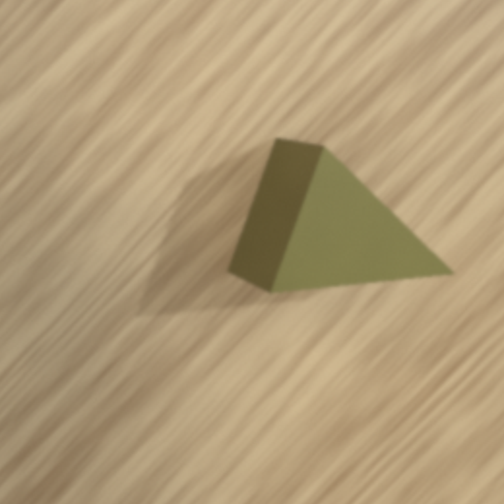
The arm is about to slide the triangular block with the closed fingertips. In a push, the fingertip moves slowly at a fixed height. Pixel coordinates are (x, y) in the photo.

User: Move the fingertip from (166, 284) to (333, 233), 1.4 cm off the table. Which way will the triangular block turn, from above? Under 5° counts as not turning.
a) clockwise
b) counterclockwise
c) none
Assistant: b
